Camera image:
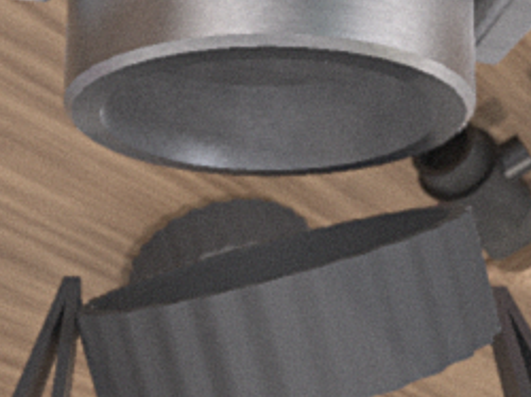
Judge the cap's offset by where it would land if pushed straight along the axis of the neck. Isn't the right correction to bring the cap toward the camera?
Yes

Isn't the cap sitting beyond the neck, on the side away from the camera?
Yes

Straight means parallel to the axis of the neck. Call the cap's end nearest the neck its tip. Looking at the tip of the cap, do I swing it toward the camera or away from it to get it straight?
Away

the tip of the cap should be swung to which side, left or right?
right
